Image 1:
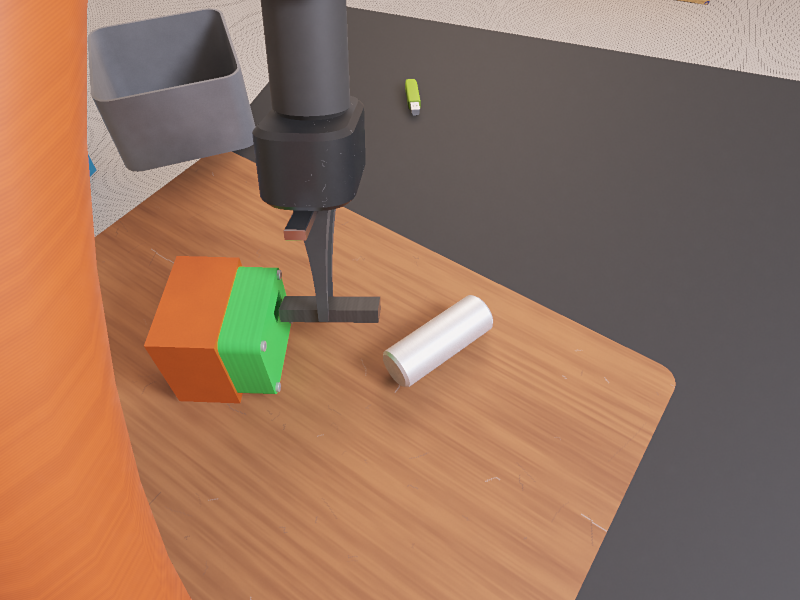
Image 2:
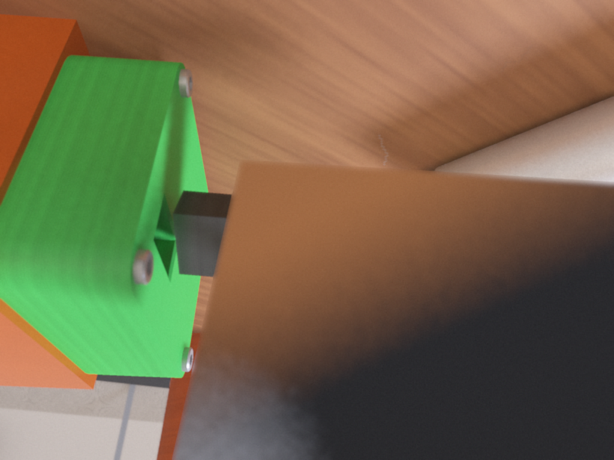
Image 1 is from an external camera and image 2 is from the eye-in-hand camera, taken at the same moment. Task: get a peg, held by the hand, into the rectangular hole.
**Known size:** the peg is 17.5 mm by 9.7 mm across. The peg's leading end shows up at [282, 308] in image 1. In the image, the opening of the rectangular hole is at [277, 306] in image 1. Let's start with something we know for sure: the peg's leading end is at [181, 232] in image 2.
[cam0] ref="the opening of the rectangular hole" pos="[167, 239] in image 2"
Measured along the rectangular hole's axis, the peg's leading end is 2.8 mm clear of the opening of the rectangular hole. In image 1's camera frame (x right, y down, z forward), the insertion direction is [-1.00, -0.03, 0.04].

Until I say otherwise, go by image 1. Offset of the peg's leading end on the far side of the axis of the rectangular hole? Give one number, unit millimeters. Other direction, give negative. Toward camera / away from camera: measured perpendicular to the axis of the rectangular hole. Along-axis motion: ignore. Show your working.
Image 1: tip at [282, 308], rectangular hole at [277, 306]
Image 2: tip at [181, 232], rectangular hole at [167, 239]
Let g be the gap along the axis, d the offset away from image 1's camera, and s the offset downward in image 1
s ≈ 1.4 mm
In image 1 it looks 3.1 mm out along the axis: 0.97 g + 0.24 d = 3.1
In image 2 it looks -1.9 mm across the axis (down is positive): -0.99 d - 0.1 s = -1.9
Solving: g = 2.8 mm, d = 1.8 mm
Answer: 1.8
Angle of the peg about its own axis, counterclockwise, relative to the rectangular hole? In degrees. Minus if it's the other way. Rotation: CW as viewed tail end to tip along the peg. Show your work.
Across its tip, its midline runs from [281, 302] to [283, 314]
Matched to the rectangular hole, that would run from [281, 304] to [284, 313]
So it's rolled about 21° clockwise
Answer: -21
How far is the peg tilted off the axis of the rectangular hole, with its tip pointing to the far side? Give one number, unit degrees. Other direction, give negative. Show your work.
If it were straight, the peg would be seen about 77° from end-on
It's seen about 75° from end-on
Its tail end leans 77 - 75 = 2° to the near side, so its tip points to the far side
Answer: 2
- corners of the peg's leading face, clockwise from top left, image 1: [284, 296], [286, 308], [280, 322], [278, 309]
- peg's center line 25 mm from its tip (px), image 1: [319, 309]
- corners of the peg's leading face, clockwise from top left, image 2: [183, 190], [188, 248], [179, 274], [172, 213]
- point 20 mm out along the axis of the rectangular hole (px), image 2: [254, 244]
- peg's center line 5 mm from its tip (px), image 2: [202, 234]
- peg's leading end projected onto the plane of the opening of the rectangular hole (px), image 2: [169, 232]
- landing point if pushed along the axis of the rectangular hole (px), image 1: [278, 308]
